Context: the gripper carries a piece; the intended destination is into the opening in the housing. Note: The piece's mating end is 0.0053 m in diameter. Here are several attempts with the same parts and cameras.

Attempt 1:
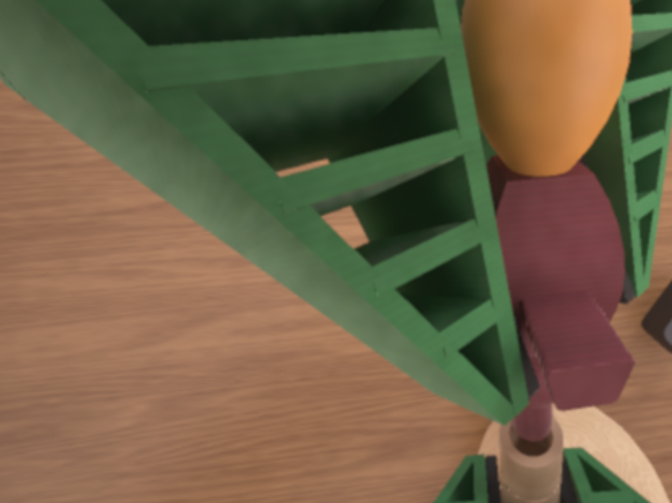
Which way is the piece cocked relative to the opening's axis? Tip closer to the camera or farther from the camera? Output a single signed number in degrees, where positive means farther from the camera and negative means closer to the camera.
0

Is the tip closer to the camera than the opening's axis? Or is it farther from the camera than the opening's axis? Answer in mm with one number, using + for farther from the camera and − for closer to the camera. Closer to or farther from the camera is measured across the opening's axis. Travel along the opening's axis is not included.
-0.2
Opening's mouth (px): x=531, y=434

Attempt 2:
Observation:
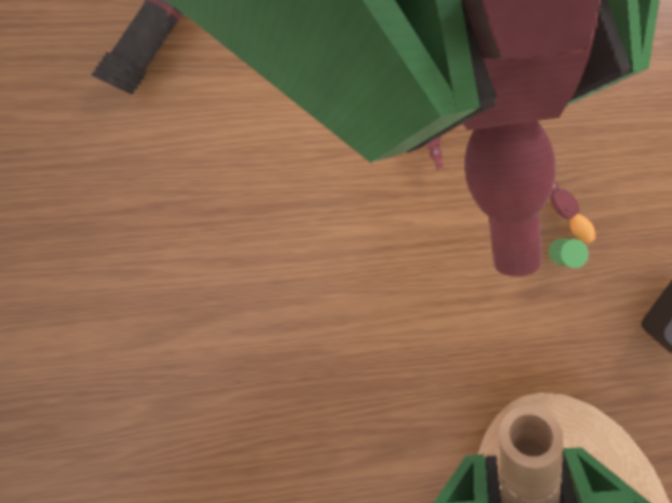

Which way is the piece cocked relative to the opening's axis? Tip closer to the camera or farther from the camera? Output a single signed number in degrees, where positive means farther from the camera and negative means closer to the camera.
-3

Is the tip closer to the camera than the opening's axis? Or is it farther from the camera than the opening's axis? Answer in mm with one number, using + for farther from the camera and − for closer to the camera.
-0.8
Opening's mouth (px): x=531, y=434

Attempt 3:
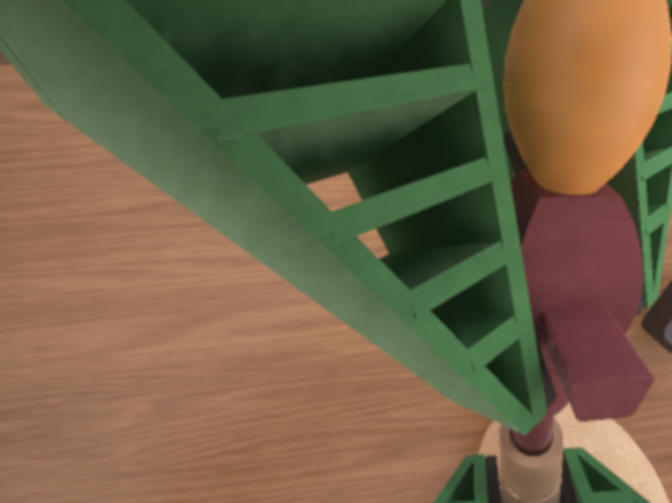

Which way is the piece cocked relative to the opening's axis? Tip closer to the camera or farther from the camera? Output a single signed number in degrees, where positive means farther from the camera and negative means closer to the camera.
-2

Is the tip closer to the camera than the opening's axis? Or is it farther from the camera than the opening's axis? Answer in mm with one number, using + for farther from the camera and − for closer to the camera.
0.0
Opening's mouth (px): x=531, y=434
